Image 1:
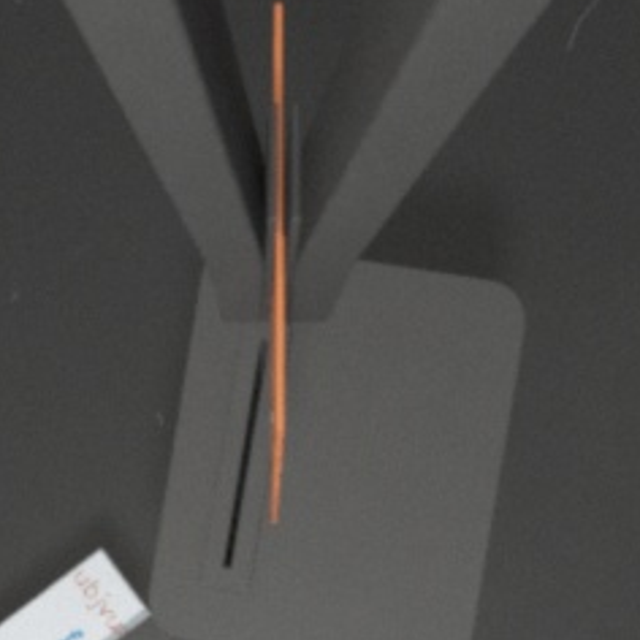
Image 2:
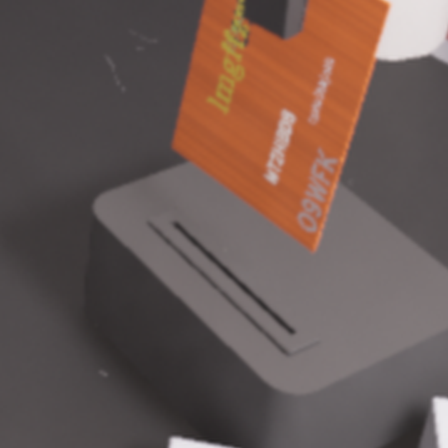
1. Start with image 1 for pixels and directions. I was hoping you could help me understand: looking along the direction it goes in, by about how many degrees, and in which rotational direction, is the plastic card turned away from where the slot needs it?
10° counterclockwise

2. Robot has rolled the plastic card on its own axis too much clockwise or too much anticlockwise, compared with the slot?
anticlockwise

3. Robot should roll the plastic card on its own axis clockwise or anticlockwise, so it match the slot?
clockwise

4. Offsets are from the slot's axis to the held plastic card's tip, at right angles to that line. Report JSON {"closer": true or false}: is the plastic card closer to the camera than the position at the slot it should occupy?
{"closer": false}

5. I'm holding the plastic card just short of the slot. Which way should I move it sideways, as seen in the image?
Left.

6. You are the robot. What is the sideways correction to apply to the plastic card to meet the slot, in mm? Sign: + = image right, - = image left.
-6.1 mm

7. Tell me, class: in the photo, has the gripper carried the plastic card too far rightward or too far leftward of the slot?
It has carried it too far rightward.

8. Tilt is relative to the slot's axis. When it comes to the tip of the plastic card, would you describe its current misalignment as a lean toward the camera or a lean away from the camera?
Away

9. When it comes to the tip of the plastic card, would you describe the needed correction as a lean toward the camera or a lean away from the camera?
Toward

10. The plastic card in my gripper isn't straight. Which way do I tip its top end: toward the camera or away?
Away from the camera.
